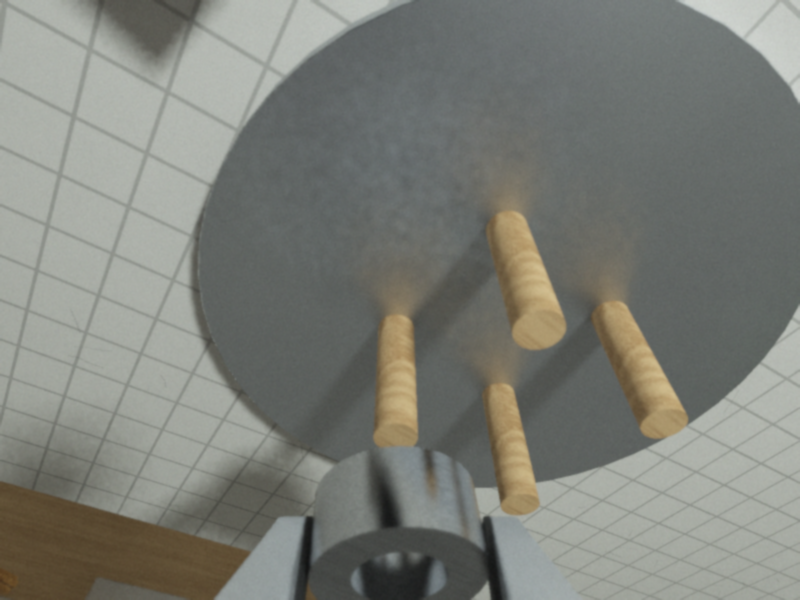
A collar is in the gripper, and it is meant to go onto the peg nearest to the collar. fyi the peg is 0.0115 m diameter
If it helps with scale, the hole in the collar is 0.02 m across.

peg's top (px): x=395, y=437
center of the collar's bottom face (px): x=395, y=497
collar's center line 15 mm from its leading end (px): x=398, y=559
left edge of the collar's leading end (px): x=315, y=501
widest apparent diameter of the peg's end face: 44 px
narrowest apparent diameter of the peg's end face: 28 px
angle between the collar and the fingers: 4°
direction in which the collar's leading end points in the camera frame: [-0.06, -0.58, 0.82]
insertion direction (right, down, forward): [0.00, -0.61, 0.79]
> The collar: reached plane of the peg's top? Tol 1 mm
no
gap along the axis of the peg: 16.9 mm
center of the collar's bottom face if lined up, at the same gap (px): x=395, y=496
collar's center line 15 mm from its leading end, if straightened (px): x=394, y=561
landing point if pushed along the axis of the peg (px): x=395, y=439
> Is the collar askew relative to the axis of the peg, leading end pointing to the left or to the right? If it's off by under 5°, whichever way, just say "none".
none
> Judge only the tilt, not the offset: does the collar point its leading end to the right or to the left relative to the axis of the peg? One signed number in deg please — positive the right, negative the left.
-3
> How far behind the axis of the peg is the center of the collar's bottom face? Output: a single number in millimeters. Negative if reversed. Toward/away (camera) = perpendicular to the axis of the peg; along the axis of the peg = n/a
0.5
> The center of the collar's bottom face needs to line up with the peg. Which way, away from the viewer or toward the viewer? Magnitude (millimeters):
toward, 0.5 mm
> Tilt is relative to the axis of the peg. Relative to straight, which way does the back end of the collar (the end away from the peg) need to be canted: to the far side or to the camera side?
Far side
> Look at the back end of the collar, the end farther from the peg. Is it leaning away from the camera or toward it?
Toward it
